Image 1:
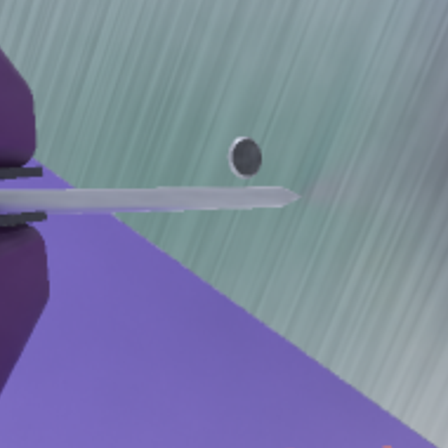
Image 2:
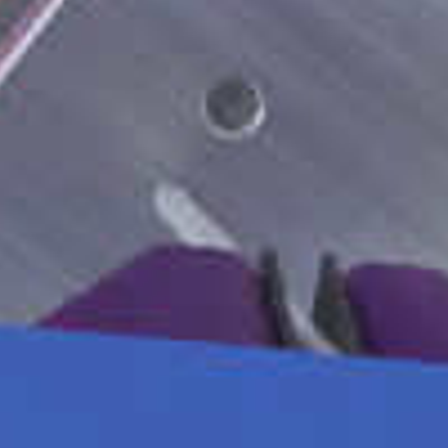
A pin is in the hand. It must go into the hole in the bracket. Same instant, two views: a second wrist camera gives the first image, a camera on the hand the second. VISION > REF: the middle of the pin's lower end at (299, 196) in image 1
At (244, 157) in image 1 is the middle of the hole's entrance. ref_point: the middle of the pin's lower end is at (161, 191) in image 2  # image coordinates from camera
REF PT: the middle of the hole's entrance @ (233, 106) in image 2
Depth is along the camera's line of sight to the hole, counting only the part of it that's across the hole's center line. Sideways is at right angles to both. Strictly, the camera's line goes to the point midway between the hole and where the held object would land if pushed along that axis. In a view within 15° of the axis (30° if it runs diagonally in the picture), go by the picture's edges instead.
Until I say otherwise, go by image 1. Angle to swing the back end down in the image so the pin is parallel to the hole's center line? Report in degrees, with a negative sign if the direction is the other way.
3
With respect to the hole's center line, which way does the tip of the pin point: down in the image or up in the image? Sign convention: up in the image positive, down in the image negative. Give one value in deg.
-3
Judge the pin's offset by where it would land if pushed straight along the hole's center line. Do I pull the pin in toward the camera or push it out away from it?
Push it out away from the camera, 6.1 mm.
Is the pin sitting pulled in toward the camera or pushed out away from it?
Pulled in toward the camera, 6.1 mm.
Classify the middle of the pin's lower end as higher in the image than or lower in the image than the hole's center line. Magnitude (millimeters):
lower, 4.1 mm
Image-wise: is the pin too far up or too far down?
Too far down
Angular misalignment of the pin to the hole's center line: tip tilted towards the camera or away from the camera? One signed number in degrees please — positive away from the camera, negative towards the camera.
-4
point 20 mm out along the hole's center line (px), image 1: (95, 167)
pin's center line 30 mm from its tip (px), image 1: (36, 202)
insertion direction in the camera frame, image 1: [0.54, -0.04, 0.84]
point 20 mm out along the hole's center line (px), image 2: (282, 184)
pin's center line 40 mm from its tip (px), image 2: (306, 347)
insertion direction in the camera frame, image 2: [-0.03, -0.14, 0.99]
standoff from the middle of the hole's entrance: 0.2 mm
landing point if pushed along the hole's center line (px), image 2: (161, 191)
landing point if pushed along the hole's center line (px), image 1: (300, 196)
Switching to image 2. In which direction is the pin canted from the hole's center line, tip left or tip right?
left
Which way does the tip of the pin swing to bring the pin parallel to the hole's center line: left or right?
right
